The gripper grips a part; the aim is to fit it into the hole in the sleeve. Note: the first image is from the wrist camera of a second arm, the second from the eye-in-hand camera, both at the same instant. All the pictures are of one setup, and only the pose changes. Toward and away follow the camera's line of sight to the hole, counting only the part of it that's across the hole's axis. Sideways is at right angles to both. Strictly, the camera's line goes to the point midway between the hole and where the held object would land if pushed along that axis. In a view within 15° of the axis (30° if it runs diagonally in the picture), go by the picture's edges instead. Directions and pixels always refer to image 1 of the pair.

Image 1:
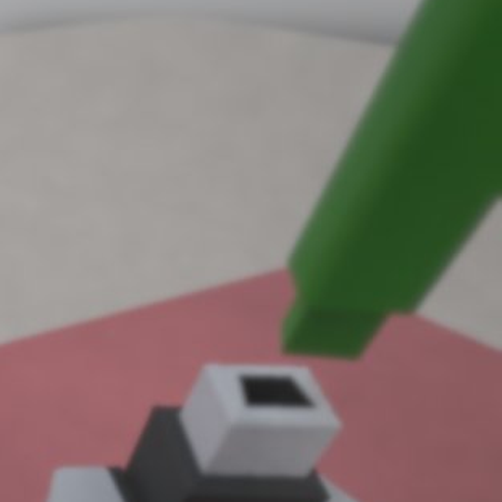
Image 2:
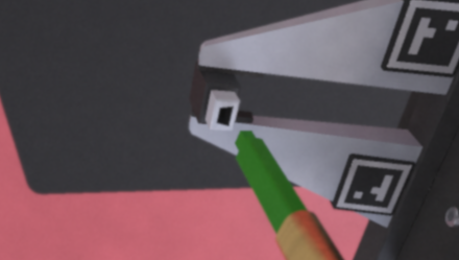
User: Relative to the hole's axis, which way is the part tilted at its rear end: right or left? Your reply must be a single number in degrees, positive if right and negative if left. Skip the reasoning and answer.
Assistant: -0.1
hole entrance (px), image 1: (272, 390)
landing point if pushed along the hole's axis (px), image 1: (264, 421)

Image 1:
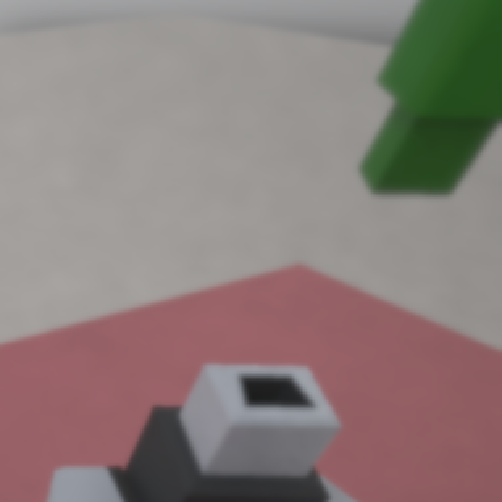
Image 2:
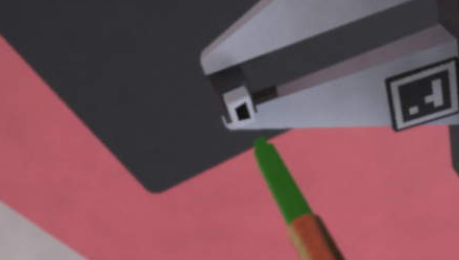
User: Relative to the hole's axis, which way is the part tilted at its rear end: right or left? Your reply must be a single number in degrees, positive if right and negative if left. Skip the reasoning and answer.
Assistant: 0.0
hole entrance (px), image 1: (272, 390)
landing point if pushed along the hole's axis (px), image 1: (272, 390)

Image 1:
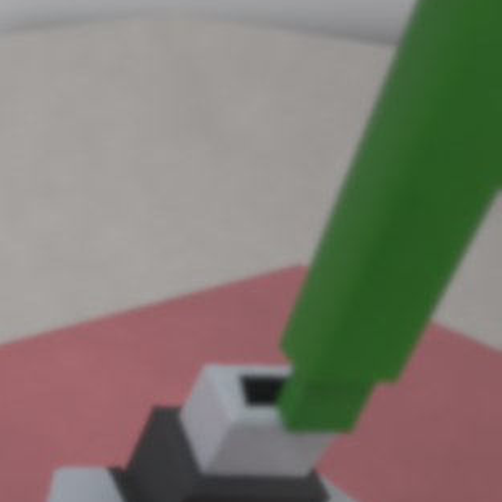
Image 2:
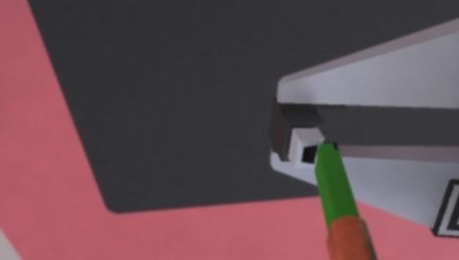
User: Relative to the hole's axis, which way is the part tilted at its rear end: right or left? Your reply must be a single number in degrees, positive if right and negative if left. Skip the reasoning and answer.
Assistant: -6.5
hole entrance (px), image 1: (272, 390)
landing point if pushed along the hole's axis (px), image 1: (305, 424)
